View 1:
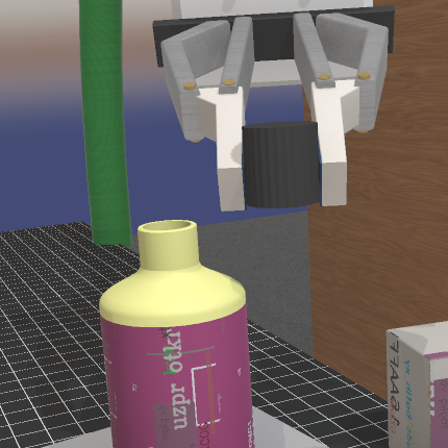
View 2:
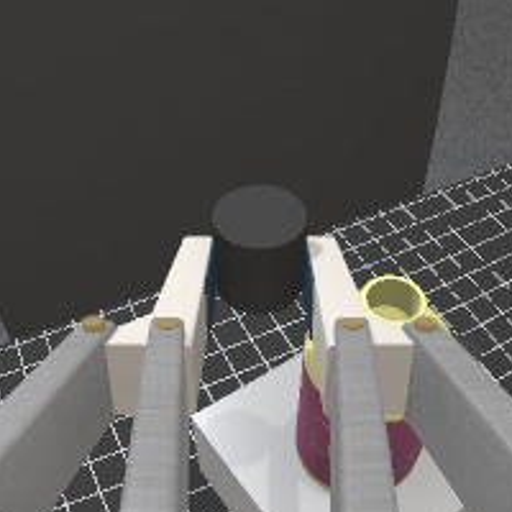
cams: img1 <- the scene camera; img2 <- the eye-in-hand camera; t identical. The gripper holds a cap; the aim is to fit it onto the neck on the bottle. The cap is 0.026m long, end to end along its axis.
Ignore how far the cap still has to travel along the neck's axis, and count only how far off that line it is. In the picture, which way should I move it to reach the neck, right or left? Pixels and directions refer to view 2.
right
